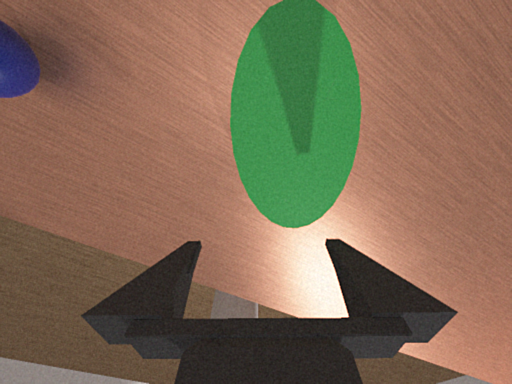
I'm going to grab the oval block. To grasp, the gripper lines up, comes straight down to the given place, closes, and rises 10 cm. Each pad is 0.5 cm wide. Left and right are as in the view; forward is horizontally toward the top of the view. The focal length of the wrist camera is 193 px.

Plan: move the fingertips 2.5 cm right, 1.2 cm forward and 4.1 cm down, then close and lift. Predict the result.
It's held firmly, and lifts cleanly.
